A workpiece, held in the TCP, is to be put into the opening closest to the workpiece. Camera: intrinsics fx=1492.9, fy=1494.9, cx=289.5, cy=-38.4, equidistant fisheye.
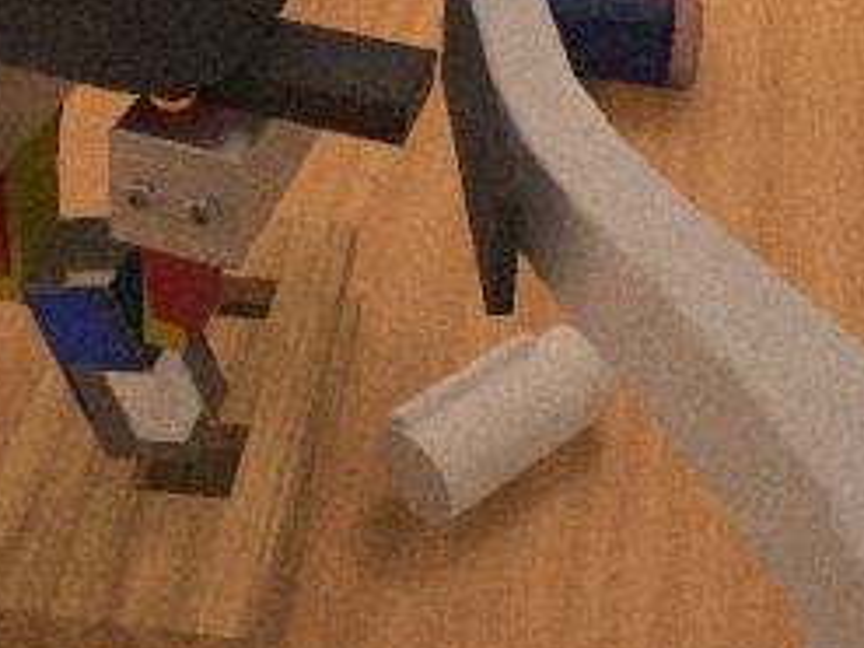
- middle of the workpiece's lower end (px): (168, 424)
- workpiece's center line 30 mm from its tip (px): (98, 280)
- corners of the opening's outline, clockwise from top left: (152, 417), (250, 425), (229, 499), (126, 488)
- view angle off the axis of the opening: 45°
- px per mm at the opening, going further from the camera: 4.4
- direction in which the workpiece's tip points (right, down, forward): [0.29, 0.86, 0.42]

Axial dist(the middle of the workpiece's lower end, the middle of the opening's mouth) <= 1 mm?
no
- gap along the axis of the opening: 6.7 mm

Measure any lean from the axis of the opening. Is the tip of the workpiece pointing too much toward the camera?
Yes

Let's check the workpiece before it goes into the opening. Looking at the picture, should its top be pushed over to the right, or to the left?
Right

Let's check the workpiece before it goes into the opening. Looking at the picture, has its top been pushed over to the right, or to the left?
Left

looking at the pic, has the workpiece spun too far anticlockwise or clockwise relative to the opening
clockwise

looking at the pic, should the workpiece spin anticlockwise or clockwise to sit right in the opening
anticlockwise
